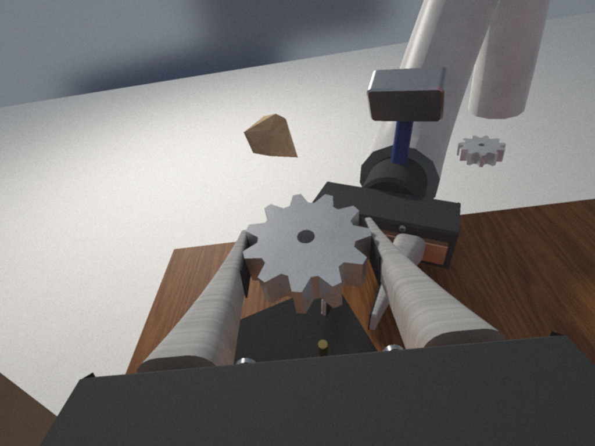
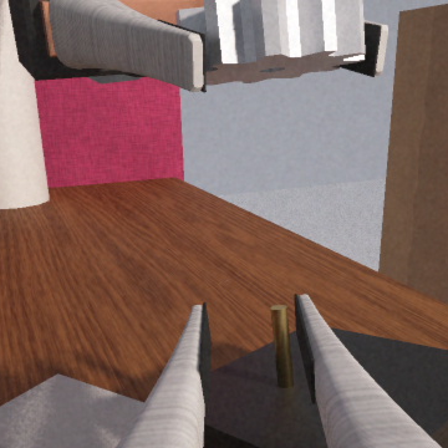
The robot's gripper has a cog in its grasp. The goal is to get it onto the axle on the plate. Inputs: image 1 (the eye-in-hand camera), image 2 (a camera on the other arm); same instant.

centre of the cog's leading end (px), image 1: (309, 259)
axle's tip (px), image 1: (322, 344)
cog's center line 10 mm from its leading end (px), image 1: (307, 244)
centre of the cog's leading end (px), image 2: (272, 70)
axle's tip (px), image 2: (278, 307)
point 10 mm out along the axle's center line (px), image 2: (275, 276)
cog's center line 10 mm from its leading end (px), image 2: (269, 30)
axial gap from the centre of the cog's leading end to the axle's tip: 68.9 mm
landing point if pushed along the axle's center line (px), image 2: (293, 309)
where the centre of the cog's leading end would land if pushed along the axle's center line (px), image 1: (317, 335)

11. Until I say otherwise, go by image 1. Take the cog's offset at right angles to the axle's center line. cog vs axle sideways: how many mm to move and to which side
2.3 mm, right

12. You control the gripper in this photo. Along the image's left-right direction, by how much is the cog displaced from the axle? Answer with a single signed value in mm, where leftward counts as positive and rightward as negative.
+2.3 mm

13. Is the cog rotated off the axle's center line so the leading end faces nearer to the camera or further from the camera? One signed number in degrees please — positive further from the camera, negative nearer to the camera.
1.3

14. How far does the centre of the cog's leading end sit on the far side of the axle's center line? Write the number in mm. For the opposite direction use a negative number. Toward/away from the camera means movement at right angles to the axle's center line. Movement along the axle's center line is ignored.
5.1

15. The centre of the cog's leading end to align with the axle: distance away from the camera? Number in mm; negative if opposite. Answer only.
-5.1

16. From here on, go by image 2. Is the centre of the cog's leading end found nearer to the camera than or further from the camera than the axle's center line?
nearer

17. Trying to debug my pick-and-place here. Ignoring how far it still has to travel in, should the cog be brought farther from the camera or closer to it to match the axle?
Farther

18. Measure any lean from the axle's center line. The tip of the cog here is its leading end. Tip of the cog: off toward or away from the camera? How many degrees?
Toward, 1.6°
